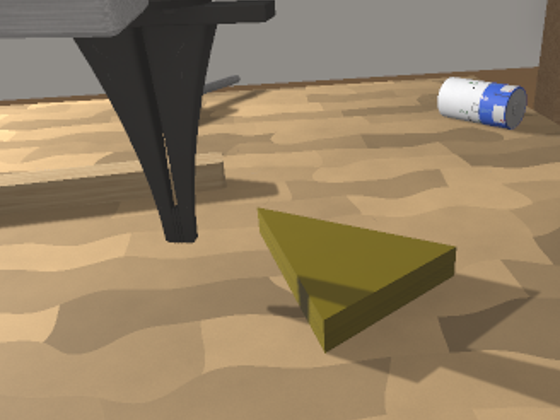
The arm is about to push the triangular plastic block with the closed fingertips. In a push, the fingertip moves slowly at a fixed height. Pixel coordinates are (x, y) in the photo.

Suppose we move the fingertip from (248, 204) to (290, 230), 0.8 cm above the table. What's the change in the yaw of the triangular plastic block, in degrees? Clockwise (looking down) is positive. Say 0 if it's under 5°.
-7
